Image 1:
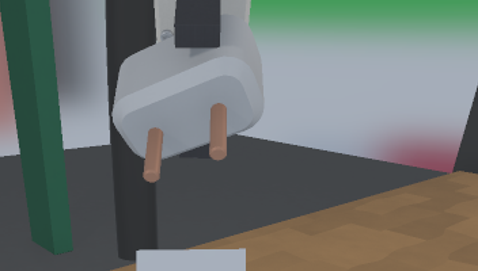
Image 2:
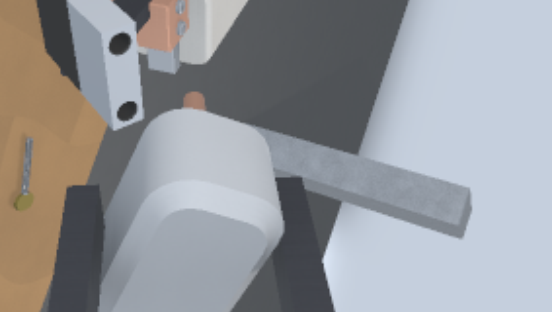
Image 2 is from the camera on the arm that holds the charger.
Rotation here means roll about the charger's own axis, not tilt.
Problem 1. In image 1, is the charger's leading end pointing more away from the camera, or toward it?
toward

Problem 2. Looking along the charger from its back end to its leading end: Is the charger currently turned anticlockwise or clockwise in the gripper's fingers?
clockwise

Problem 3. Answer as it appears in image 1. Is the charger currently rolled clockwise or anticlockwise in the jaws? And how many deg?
anticlockwise, 24 degrees

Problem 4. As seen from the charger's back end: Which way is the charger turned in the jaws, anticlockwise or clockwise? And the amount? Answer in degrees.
clockwise, 24 degrees
